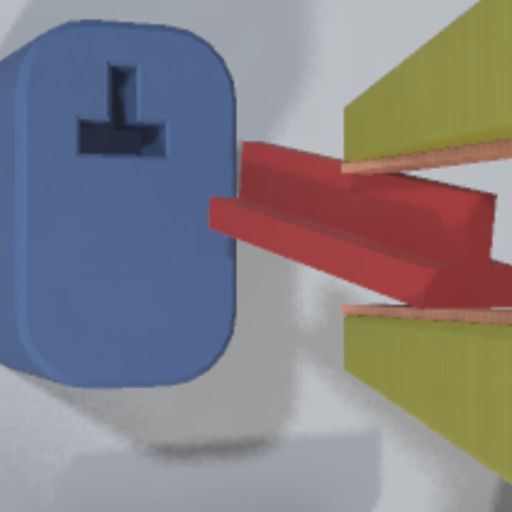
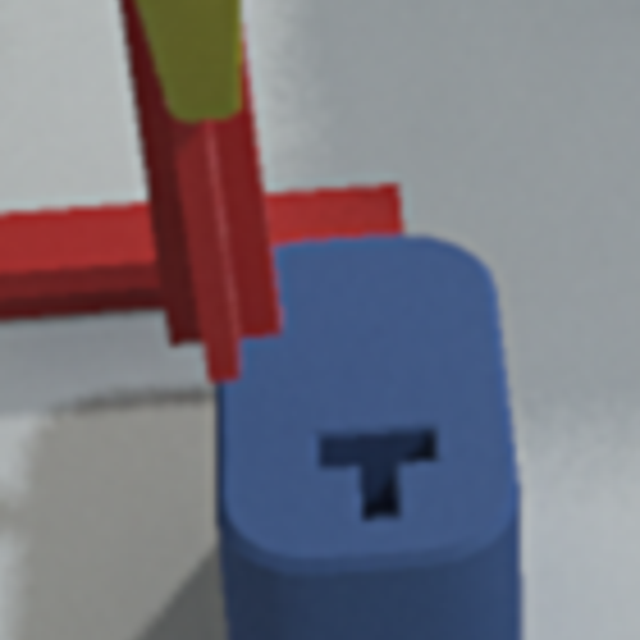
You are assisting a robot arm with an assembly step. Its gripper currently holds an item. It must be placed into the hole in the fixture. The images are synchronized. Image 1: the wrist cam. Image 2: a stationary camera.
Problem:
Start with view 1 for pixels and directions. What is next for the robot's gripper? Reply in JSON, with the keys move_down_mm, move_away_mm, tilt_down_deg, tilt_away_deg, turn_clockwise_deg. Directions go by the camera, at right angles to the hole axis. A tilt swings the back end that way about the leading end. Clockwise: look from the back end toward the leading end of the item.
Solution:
{"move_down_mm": -13.0, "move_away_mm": -11.3, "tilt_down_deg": -11, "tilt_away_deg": 0, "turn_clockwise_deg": 0}
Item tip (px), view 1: (251, 185)
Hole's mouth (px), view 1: (124, 110)
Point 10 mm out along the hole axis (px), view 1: (149, 101)
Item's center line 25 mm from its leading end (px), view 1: (344, 212)
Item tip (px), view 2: (224, 350)
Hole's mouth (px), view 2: (376, 472)
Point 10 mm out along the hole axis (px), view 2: (372, 396)
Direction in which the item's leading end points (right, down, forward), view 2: [0.09, 0.92, 0.37]
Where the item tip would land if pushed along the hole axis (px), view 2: (230, 411)
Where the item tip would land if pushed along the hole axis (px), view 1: (227, 188)
